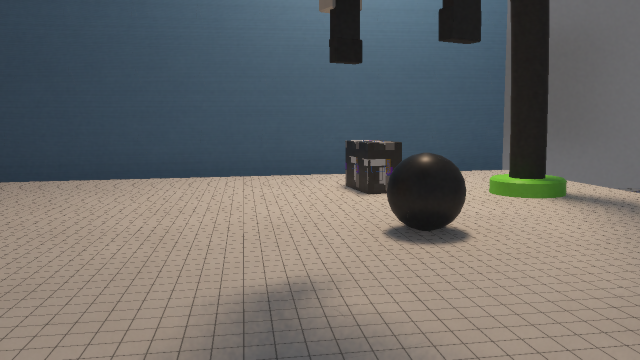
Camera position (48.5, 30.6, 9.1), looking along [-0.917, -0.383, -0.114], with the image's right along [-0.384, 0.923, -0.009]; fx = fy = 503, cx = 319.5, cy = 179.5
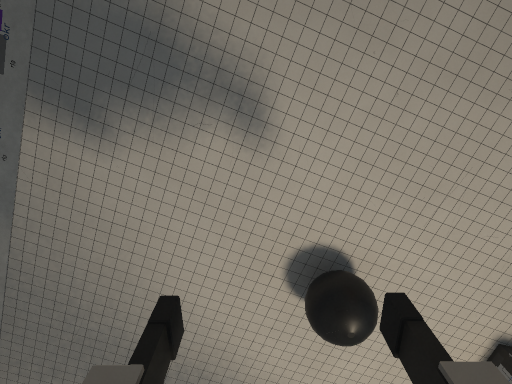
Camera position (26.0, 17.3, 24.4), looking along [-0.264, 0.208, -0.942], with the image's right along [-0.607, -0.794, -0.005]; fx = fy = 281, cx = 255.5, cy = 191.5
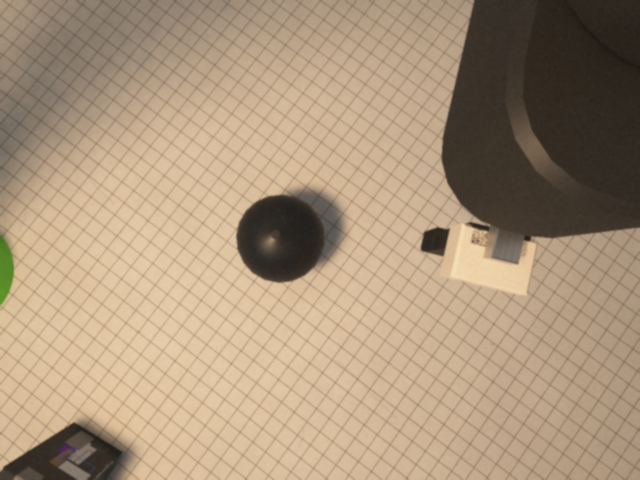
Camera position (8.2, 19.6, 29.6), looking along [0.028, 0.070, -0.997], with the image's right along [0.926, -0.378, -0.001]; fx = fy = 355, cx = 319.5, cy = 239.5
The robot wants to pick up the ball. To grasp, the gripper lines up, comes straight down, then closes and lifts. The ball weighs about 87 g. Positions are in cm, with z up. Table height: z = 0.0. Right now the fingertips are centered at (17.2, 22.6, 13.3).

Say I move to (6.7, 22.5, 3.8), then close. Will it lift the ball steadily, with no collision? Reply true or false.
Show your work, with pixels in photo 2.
Open fingertips: (287, 308) and (394, 306)
Their height above the table: 3.8 cm
Way in: clear.
The fingers overlap it by 2.8 cm from their tips.
Width at the pads: 6.3 cm
Once gripped, the pads press on it about 10° from head-on.
Weight: about 87 g
Center of mass: (340, 306), 0.3 cm horizontally from the middle of where it's gripped
The pads can hold that.
Answer: true

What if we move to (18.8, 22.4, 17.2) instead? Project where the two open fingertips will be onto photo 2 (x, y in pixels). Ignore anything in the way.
(124, 363) and (408, 360)

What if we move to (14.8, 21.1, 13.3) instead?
(234, 329) and (429, 326)

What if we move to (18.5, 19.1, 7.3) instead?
(230, 206) and (380, 204)
